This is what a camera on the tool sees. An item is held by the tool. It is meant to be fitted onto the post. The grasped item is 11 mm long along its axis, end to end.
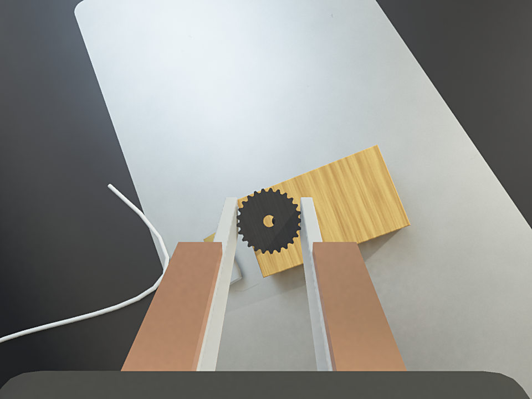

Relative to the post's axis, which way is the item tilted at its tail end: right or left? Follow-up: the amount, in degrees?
right, 10 deg

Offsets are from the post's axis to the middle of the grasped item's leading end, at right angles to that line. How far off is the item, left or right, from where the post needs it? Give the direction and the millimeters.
3 mm left

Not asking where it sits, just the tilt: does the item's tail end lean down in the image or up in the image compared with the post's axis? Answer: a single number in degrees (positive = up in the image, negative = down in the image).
-1

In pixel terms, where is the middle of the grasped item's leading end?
(269, 221)

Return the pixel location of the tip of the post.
(276, 220)

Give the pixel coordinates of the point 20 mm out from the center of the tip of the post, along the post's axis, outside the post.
(269, 220)

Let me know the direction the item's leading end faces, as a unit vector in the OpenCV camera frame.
[0.00, 0.06, 1.00]

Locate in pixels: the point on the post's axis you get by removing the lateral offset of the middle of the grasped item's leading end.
(274, 220)

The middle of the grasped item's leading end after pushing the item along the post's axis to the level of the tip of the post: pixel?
(271, 221)

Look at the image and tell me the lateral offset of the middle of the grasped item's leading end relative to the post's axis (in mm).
3 mm
